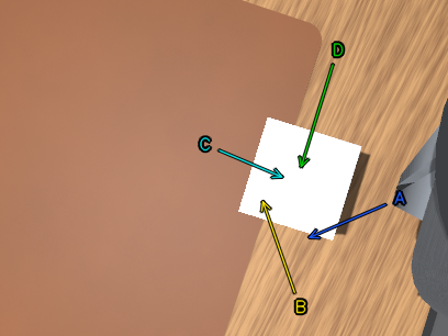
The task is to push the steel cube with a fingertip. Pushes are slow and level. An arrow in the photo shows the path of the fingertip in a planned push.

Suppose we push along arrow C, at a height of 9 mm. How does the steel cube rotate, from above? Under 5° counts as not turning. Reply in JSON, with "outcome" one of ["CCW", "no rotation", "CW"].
{"outcome": "no rotation"}
